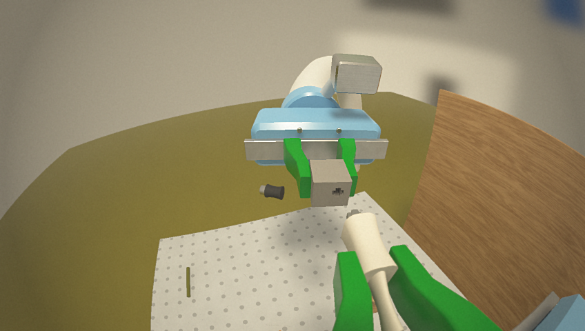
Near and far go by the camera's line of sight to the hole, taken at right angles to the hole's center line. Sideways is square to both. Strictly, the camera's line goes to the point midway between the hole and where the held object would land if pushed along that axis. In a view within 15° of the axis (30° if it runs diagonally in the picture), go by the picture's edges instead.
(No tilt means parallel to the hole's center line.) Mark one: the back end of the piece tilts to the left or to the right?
right

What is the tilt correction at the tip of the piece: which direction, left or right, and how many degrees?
Right, 2°

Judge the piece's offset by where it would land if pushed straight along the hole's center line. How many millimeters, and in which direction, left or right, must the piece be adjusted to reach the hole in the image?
4.6 mm, left

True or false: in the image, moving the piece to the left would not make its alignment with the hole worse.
True

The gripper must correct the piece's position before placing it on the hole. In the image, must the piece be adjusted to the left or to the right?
To the left

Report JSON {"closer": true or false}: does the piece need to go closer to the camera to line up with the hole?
{"closer": false}
